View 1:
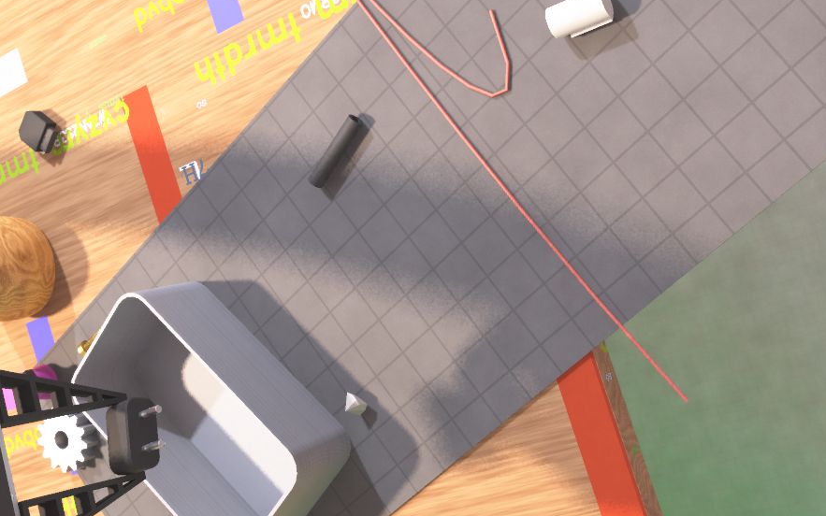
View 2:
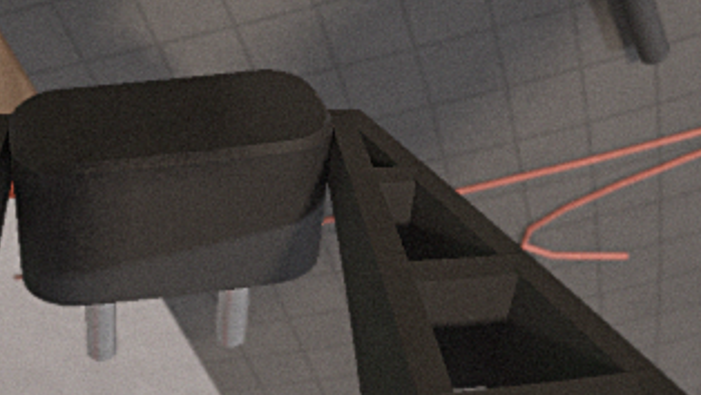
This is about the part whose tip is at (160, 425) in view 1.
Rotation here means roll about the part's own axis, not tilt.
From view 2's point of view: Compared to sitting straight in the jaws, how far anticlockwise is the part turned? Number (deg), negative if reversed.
10
